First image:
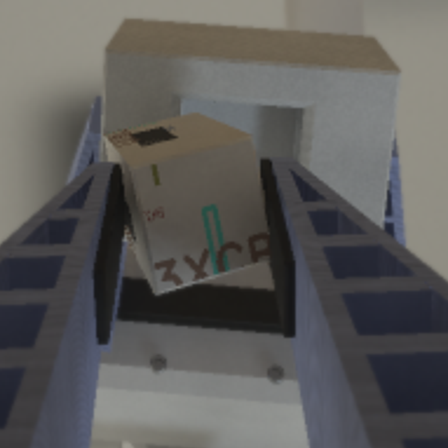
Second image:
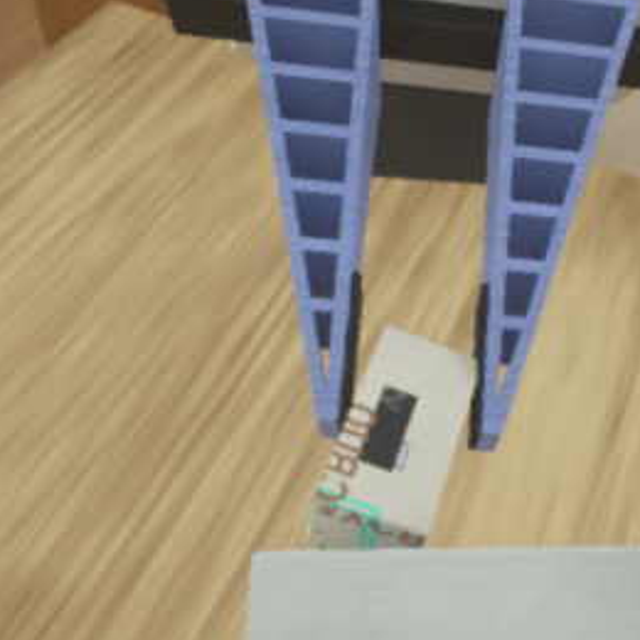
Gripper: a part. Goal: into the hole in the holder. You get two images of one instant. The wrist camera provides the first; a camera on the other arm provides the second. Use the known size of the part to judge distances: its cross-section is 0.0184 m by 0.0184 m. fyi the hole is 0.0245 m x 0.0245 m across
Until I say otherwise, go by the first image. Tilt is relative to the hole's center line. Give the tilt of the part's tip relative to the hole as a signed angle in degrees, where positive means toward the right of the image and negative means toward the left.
-14°

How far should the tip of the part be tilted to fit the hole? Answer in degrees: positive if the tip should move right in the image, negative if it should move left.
+14°

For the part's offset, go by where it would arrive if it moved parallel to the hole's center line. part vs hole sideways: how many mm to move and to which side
15.2 mm, right

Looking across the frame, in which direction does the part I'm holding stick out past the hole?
To the left.

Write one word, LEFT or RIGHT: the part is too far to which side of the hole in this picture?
LEFT

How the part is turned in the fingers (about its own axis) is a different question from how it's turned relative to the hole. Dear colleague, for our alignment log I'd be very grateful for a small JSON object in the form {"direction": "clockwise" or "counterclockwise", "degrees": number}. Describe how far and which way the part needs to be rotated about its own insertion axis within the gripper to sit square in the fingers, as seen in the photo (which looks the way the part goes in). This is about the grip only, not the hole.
{"direction": "clockwise", "degrees": 10}

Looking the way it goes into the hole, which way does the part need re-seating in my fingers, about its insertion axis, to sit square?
Clockwise

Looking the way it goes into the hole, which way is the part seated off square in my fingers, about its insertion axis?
Counterclockwise

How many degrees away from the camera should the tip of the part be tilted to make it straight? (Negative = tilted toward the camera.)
-16°

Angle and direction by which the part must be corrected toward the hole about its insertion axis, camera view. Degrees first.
14° clockwise
